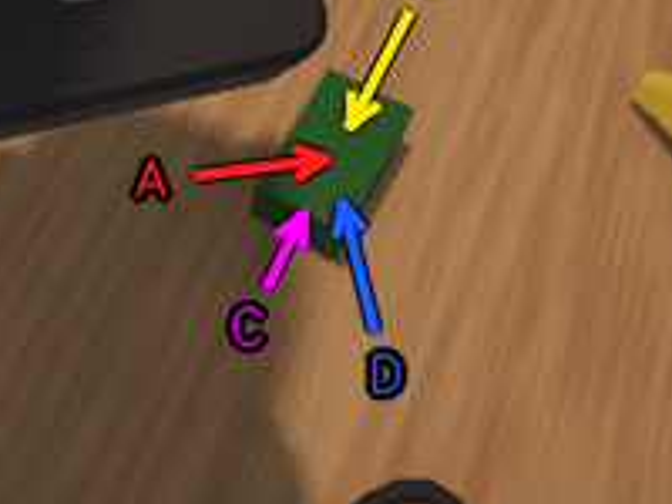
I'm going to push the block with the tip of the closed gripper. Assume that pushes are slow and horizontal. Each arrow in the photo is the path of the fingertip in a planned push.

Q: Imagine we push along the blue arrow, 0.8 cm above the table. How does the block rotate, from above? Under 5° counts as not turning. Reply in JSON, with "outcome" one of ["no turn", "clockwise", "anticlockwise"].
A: {"outcome": "clockwise"}
